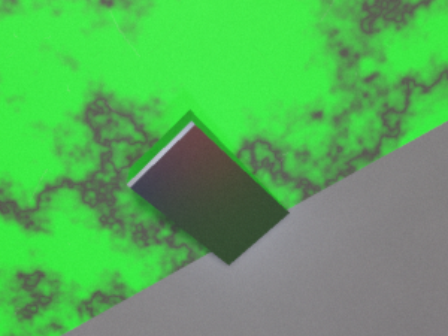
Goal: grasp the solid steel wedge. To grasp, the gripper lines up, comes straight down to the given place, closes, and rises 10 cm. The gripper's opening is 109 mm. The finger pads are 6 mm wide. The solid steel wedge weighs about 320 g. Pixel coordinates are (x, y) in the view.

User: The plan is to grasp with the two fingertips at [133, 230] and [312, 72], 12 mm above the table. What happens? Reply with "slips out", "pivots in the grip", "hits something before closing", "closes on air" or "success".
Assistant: success
